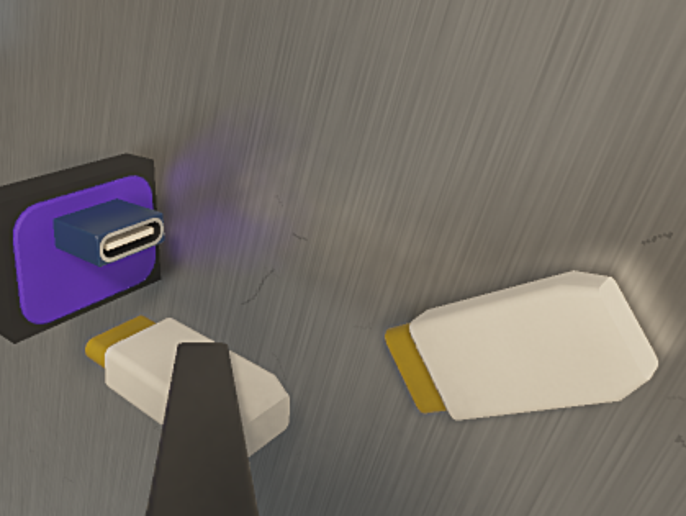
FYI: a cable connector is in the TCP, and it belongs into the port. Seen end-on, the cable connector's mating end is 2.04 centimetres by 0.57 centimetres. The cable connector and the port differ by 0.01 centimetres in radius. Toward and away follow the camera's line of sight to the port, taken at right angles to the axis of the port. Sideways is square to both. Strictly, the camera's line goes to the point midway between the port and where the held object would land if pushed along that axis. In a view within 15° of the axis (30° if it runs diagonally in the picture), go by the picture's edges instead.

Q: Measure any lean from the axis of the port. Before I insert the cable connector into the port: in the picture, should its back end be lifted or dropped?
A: Lifted
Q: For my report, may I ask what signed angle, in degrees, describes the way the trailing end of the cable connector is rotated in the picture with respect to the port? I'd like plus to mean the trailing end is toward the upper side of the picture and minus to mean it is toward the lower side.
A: -3°
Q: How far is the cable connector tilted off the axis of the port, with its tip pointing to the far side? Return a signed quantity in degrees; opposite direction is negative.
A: -2
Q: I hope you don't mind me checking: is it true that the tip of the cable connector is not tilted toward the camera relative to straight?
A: No
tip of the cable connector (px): (116, 335)
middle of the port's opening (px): (132, 239)
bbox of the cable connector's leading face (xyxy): [84, 315, 145, 357]
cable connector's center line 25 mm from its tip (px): (181, 376)
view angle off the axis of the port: 43°
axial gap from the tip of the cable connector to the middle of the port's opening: 0.7 cm
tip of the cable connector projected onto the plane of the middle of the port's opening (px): (100, 326)
